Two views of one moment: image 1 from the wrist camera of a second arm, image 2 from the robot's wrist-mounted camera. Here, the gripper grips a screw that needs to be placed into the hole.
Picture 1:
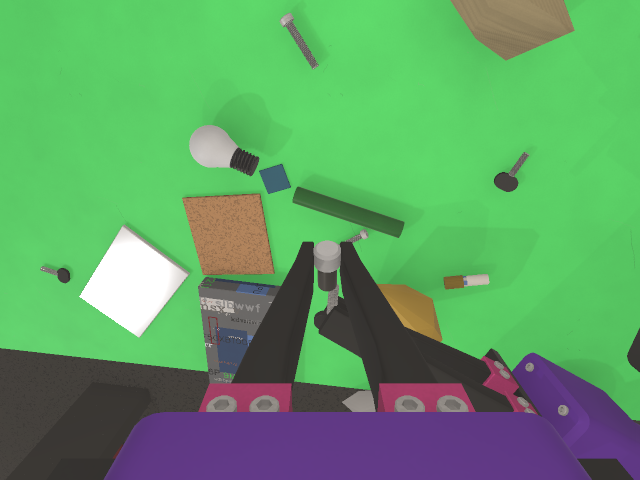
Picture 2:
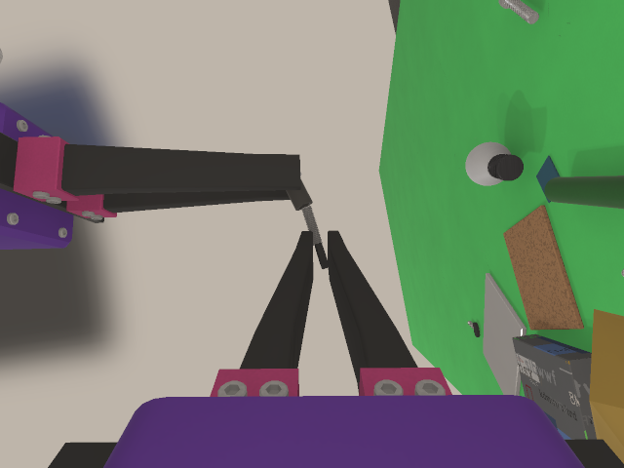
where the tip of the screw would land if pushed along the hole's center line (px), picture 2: (304, 204)
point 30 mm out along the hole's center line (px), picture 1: (327, 320)
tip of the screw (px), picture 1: (334, 286)
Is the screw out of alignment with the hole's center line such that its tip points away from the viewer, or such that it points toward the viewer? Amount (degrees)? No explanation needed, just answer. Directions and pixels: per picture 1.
away, 9 degrees
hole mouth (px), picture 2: (304, 206)
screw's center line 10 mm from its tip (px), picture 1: (332, 301)
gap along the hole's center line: 2 mm
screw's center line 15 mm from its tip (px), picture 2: (315, 238)
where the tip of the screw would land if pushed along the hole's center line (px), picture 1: (334, 283)
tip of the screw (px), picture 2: (306, 207)
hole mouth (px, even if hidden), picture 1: (327, 284)
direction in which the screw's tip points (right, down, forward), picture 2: [-0.30, -0.95, 0.10]
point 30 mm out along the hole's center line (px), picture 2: (333, 262)
